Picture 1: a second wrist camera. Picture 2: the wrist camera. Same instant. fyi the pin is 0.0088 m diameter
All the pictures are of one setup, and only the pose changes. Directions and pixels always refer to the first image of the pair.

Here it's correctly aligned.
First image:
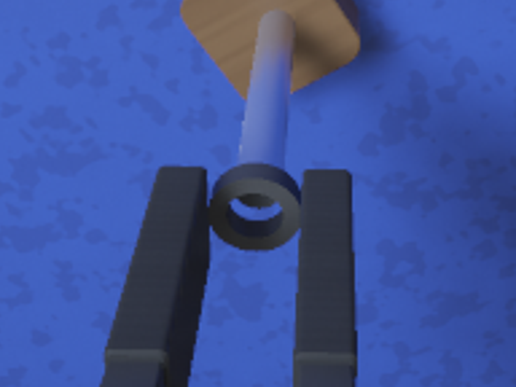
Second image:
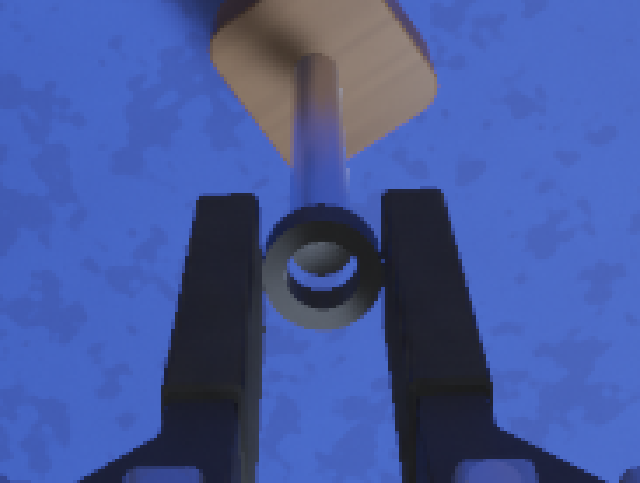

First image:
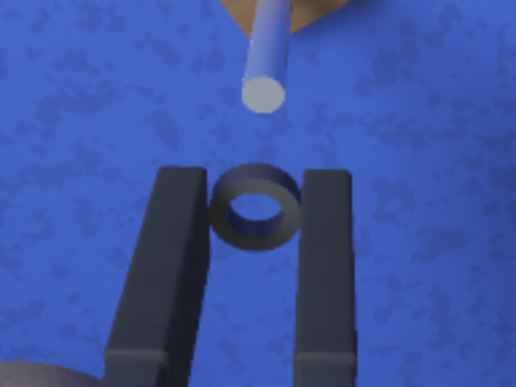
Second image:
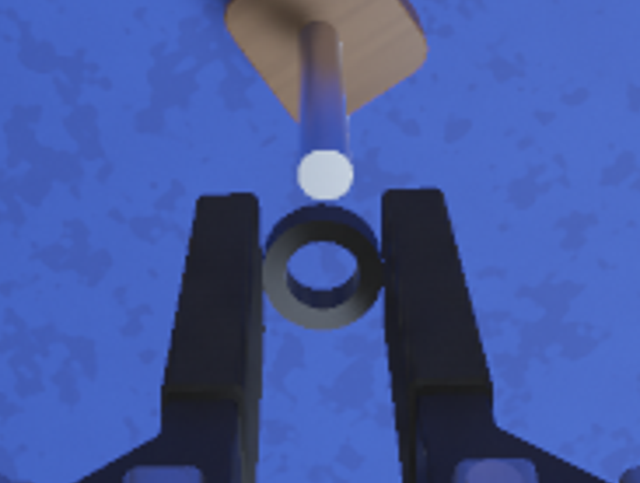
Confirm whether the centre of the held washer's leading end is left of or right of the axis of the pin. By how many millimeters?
right, 1 mm
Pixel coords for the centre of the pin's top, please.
[263, 95]
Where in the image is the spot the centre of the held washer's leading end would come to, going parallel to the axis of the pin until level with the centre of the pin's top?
[267, 106]
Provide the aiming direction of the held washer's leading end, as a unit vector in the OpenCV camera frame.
[-0.01, -0.45, 0.89]

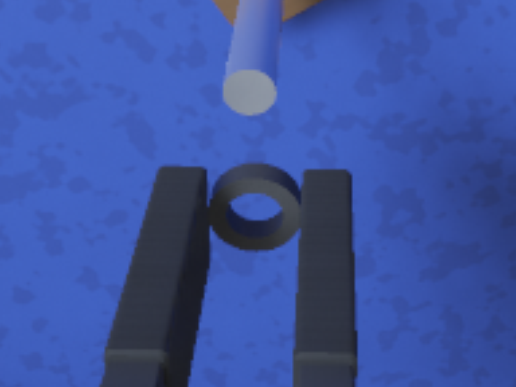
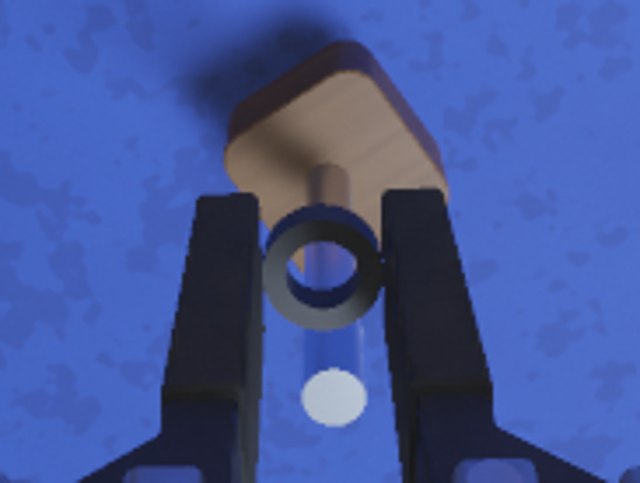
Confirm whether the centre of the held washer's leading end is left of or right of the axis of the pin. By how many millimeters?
right, 3 mm
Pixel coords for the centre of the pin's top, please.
[249, 92]
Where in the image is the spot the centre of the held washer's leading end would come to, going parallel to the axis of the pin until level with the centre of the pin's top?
[256, 197]
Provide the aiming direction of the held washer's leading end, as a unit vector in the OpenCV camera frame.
[-0.01, -0.45, 0.89]

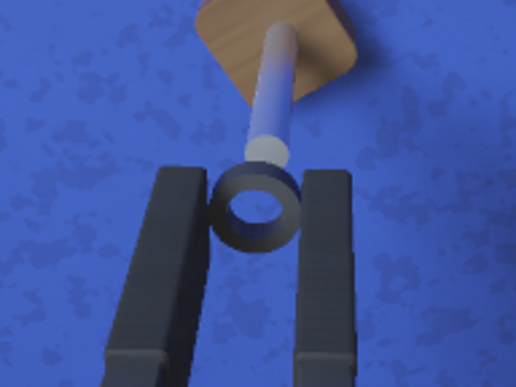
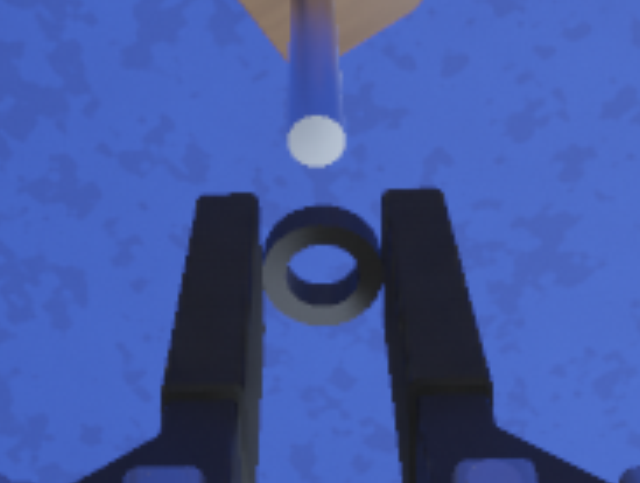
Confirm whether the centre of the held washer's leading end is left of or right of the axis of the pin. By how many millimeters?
left, 1 mm
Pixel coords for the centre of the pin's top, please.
[266, 154]
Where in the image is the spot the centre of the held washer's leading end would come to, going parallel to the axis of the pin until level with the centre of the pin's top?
[265, 138]
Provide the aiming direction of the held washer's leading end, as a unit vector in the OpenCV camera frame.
[-0.01, -0.34, 0.94]
